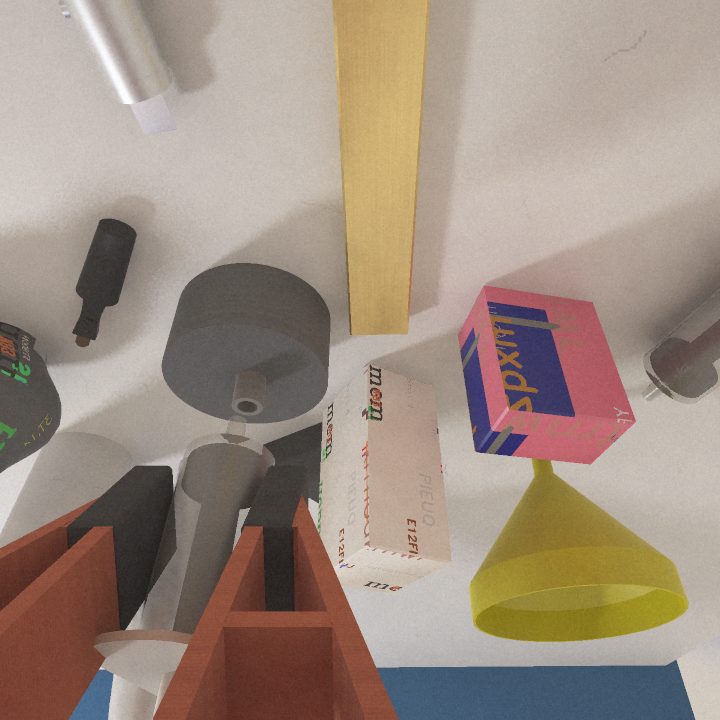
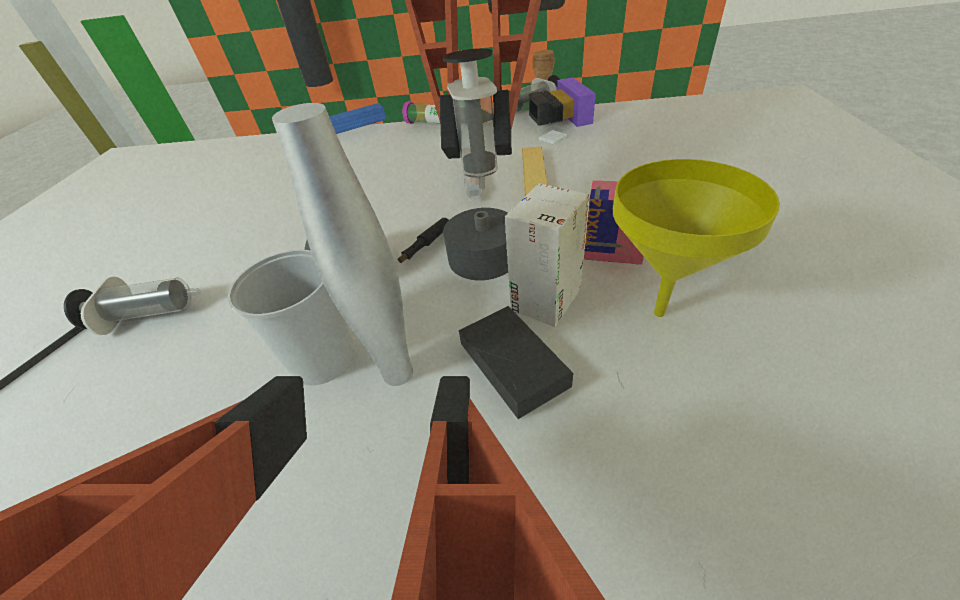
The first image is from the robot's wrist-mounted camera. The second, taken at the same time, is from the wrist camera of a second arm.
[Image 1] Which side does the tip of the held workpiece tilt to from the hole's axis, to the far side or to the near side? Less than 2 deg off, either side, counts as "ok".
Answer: far side

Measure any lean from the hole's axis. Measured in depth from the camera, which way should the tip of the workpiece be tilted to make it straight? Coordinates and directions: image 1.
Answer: Toward the camera

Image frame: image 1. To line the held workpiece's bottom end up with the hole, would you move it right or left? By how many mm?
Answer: 1.8 mm right

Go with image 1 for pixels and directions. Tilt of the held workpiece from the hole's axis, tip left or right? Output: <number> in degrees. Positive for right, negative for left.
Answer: 2

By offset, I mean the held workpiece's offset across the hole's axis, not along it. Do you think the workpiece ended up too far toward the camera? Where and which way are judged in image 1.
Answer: Yes
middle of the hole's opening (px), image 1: x=247, y=406
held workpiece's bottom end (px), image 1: x=238, y=420
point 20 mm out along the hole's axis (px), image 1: x=237, y=472
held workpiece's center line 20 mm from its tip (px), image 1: x=223, y=492
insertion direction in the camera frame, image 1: [0.00, -0.77, 0.63]
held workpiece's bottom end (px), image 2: x=482, y=188
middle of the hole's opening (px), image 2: x=481, y=214
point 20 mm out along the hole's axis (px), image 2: x=477, y=185
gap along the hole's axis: 11.7 mm
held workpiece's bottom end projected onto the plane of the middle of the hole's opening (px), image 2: x=483, y=204
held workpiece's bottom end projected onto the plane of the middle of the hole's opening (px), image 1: x=244, y=382
